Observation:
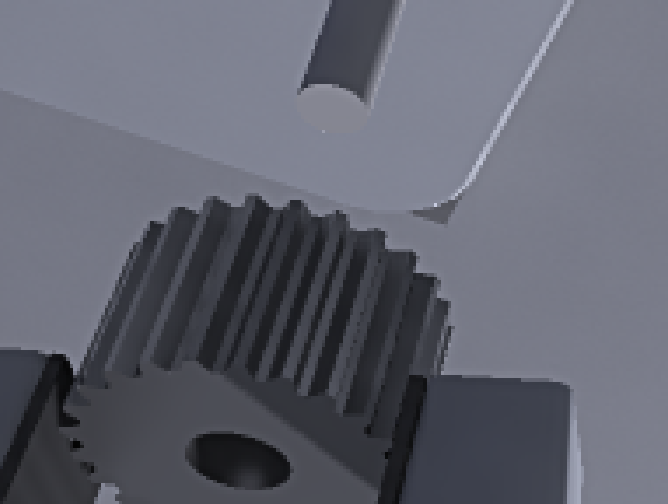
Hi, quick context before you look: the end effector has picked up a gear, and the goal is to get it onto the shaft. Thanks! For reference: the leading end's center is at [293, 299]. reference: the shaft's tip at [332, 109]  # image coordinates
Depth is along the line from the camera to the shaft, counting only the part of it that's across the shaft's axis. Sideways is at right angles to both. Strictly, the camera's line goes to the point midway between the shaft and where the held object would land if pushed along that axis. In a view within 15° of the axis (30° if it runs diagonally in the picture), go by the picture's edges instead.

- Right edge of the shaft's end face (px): [367, 119]
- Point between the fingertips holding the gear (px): [256, 413]
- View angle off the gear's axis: 56°
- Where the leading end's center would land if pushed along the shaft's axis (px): [341, 150]
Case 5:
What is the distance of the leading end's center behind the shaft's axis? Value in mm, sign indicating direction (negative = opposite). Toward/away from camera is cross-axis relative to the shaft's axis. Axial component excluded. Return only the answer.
4.1
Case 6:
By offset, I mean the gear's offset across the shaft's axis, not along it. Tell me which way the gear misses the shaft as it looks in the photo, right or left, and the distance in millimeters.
Right, 1.5 millimeters
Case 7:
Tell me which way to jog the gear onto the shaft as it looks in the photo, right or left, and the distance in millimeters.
Left, 1.5 millimeters
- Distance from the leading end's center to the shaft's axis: 4.4 mm
